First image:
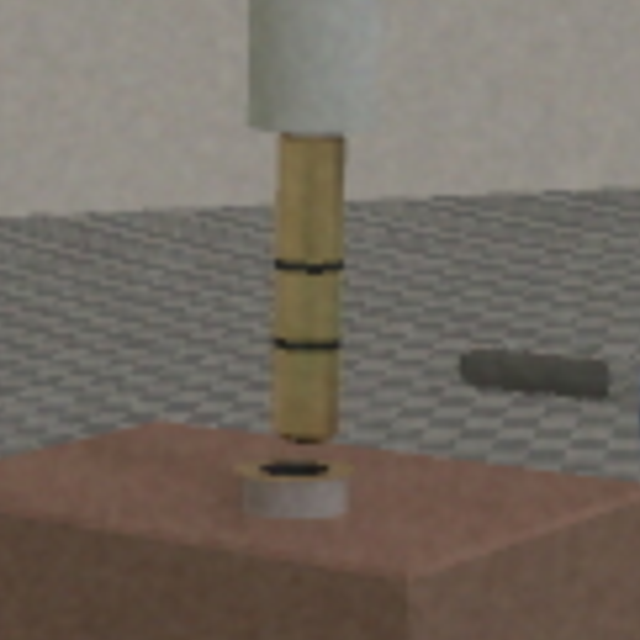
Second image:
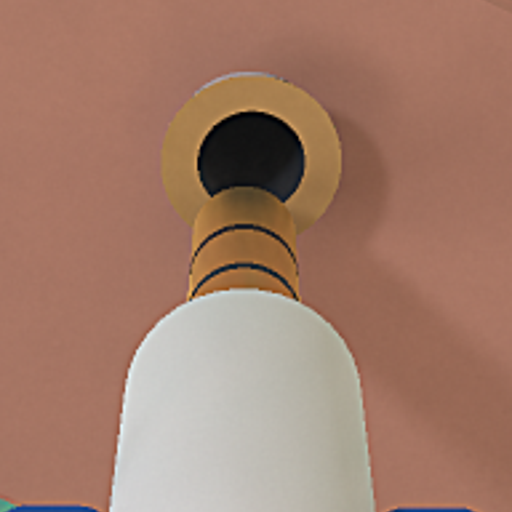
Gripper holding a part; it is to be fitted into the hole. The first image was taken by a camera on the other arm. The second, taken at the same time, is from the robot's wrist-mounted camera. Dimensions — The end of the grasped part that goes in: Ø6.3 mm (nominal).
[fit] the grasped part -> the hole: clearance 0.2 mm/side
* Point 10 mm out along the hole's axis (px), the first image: x=292, y=364
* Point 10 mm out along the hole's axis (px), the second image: x=259, y=214
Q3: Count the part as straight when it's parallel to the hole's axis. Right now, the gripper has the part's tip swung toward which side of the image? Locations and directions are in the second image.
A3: Right
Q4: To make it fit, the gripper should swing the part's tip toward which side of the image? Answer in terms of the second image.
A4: Left
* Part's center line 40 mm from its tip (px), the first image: x=314, y=20
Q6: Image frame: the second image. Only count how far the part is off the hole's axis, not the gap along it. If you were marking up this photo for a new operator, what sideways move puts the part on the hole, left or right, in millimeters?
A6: Right, 1 mm
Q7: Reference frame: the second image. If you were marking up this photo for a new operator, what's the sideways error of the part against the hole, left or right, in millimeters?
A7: Left, 1 mm
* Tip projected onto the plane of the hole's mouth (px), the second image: x=242, y=219
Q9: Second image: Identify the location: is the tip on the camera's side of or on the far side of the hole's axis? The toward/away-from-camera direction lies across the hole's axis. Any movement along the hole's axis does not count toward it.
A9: Far side
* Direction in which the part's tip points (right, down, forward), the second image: [0.00, -0.30, 0.95]
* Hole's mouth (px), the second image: x=251, y=162
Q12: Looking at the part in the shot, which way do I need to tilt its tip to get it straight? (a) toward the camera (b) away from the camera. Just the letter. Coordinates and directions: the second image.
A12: a
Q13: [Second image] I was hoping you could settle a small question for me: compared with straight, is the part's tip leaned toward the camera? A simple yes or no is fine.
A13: No
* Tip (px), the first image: x=304, y=438
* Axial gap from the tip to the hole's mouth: 2 mm
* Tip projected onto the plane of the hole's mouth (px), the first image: x=305, y=462
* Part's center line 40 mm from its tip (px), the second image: x=242, y=475
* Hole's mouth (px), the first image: x=294, y=469
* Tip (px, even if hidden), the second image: x=244, y=231
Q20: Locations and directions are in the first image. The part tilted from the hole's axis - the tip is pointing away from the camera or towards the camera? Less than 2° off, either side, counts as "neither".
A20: Away
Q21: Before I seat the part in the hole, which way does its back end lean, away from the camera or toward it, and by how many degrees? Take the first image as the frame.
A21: Toward the camera, by 3 degrees.
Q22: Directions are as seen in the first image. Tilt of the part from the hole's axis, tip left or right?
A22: Left
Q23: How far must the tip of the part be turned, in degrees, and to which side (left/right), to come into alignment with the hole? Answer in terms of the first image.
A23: 2 degrees, right
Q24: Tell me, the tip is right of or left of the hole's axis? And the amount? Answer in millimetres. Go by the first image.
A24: Right, 1 mm
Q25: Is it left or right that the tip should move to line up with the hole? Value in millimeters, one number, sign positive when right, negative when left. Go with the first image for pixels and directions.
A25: -1
